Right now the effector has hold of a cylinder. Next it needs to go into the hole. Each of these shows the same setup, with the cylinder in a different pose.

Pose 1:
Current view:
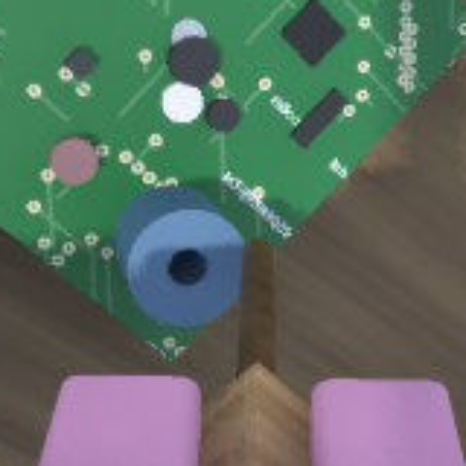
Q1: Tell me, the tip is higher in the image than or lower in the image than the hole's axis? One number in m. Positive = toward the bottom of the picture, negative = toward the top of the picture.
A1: -0.0028
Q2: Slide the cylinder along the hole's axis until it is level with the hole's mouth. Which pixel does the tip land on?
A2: (258, 243)
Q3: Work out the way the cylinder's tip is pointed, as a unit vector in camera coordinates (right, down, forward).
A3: [-0.04, -0.50, 0.86]

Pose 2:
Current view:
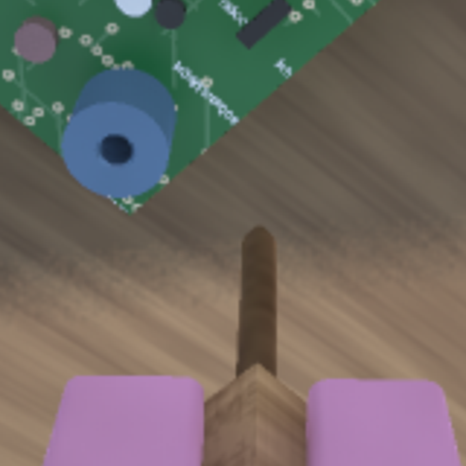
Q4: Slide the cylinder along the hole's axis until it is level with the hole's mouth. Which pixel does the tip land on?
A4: (261, 150)
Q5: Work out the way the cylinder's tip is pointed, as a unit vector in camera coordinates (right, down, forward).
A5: [-0.03, -0.55, 0.84]

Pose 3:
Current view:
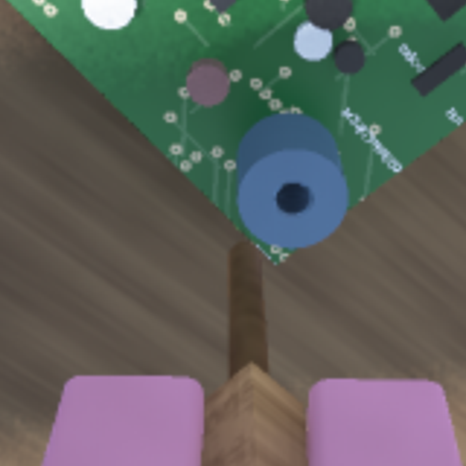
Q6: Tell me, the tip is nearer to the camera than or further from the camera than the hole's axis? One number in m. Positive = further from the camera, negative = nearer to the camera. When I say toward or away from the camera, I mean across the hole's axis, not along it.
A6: -0.0006
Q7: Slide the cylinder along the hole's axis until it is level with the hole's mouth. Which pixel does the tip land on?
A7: (242, 201)
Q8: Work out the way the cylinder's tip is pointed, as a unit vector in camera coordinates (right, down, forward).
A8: [-0.08, -0.49, 0.87]

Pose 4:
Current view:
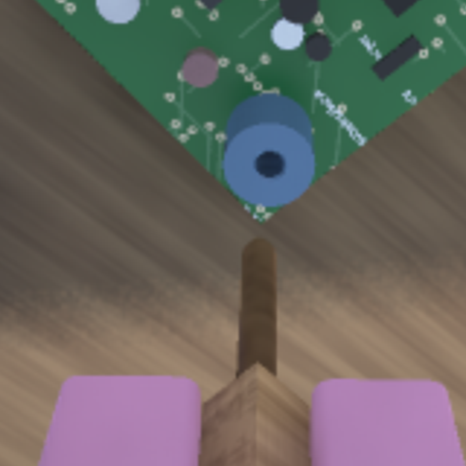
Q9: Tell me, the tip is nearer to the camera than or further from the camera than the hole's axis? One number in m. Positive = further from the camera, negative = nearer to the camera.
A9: -0.0095
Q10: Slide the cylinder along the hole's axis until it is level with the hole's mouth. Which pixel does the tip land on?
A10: (260, 117)
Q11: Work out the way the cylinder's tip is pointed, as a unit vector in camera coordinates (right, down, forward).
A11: [-0.04, -0.50, 0.86]

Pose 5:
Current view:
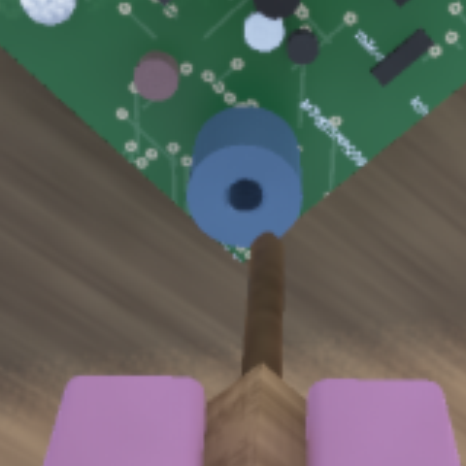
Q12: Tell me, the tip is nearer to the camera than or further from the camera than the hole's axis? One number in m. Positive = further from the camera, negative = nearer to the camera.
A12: 0.0012
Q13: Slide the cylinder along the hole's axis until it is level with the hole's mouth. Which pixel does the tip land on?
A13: (268, 205)
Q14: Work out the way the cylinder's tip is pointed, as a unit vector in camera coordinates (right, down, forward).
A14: [-0.01, -0.53, 0.85]

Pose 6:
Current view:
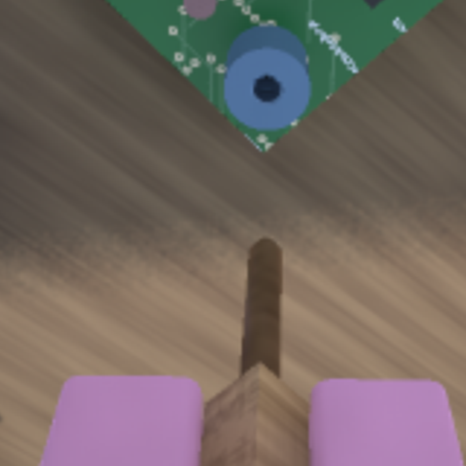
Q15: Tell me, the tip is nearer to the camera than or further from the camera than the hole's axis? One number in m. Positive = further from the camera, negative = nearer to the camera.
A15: -0.0015
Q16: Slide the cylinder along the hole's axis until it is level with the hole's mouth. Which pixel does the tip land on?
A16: (267, 82)
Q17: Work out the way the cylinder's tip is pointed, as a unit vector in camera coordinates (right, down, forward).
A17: [-0.02, -0.50, 0.86]

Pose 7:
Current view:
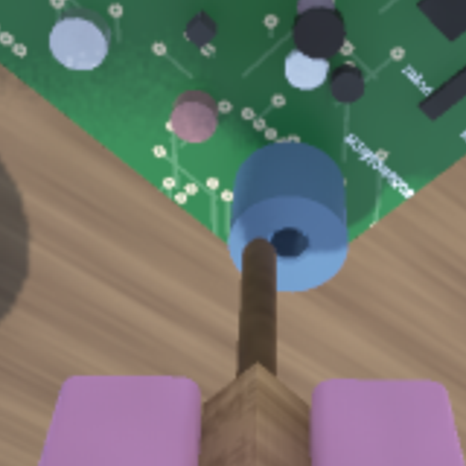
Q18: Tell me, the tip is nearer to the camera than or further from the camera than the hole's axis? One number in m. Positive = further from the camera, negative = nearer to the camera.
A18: -0.0013
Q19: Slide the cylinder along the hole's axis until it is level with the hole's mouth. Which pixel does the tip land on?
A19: (259, 237)
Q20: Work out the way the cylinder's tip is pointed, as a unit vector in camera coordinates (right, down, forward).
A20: [-0.04, -0.50, 0.86]

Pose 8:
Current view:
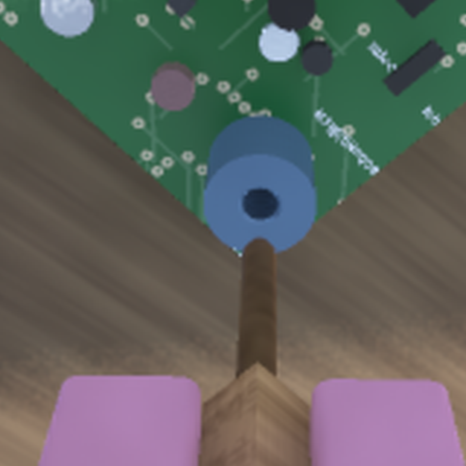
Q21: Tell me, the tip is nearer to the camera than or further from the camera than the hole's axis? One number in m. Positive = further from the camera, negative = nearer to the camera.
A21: 0.0000
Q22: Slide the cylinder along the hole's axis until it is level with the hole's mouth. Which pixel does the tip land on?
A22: (260, 206)
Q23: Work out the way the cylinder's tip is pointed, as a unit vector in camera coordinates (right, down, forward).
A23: [-0.04, -0.50, 0.86]
